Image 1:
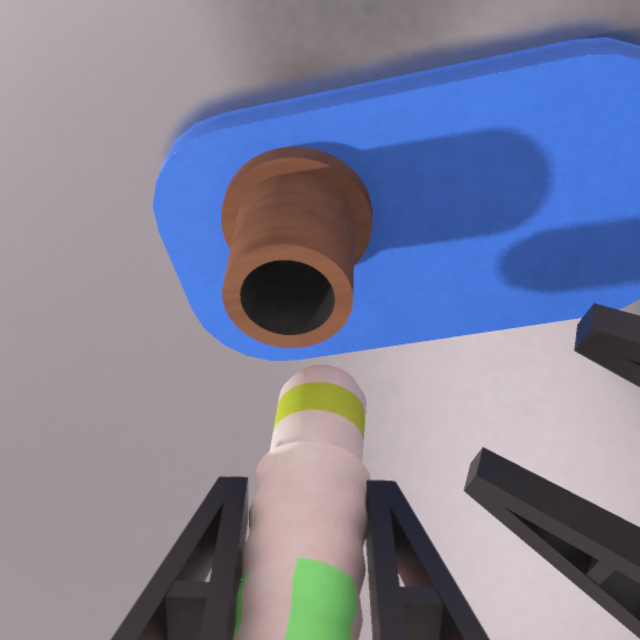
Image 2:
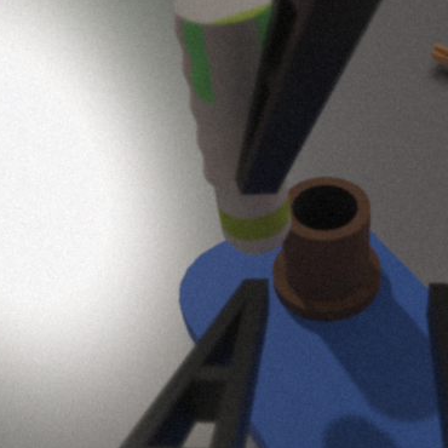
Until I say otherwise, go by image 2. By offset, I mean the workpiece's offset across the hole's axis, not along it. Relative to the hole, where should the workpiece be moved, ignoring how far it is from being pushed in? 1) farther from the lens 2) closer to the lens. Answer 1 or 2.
1

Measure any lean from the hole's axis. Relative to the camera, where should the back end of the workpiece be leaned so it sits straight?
Toward the camera

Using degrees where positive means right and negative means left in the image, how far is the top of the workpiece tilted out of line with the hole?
-2°

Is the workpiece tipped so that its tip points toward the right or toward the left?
Its tip points toward the right.

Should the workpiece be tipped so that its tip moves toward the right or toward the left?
Its tip should move toward the left.

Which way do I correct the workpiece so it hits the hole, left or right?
right

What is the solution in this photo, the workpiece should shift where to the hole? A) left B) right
B

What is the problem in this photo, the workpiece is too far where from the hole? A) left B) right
A
